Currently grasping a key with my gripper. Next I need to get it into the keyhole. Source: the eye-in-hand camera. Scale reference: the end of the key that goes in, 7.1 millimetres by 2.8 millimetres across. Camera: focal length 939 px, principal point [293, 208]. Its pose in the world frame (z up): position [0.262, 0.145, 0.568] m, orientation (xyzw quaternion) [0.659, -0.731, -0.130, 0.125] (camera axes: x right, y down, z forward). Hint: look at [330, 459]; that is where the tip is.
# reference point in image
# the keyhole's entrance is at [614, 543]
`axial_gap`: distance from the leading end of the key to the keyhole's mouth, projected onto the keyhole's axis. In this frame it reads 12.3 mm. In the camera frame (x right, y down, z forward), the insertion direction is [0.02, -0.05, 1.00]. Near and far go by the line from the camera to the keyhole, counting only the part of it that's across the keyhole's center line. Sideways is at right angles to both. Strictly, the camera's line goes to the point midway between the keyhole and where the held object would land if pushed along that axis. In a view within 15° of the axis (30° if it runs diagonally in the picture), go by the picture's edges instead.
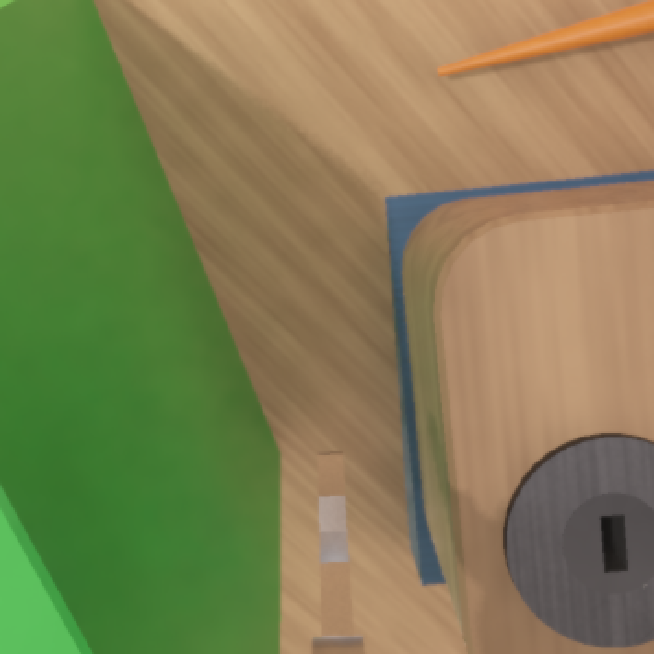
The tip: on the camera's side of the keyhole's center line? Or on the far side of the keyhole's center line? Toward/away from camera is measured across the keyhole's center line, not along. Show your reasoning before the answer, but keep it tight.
Tip at [330, 459], keyhole at [614, 543]
Gap along the axis ≈ 12.3 mm
Pushed straight in, it lands at [328, 427]
Its miss has a component of 225.2 px towards the camera
Scale that way ≈ 7.8 px/mm
Offset = 225.2 / 7.8 = 28.9 mm
=> Camera's side
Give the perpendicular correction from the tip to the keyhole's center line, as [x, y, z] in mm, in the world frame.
[-17.3, -34.5, 5.5]
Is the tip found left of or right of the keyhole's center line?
Left
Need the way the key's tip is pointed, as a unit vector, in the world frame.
[0.06, -0.03, -1.00]
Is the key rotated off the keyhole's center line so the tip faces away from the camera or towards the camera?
Towards
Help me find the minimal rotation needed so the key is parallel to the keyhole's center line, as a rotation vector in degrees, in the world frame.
[1, 21, 0]
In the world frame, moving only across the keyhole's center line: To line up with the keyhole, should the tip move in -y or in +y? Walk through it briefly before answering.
Move right ≈ 26.1 mm, along [0.33, -0.94, -0.10]
Move away from the camera ≈ 28.9 mm, along [-0.89, -0.34, 0.29]
y: 26.1 × -0.94 + 28.9 × -0.34 = -34.4 mm
=> -y
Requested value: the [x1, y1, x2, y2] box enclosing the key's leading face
[317, 451, 342, 467]
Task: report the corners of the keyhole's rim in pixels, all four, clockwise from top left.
[599, 516], [623, 514], [628, 570], [604, 572]
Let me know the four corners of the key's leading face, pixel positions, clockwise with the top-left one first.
[317, 452], [342, 451], [342, 466], [318, 467]
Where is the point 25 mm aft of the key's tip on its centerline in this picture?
[337, 644]
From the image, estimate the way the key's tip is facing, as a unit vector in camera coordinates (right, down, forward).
[0.01, -0.41, 0.91]
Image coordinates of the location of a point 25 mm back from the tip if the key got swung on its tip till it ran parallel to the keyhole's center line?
[335, 552]
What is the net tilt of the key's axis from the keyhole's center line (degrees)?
21°
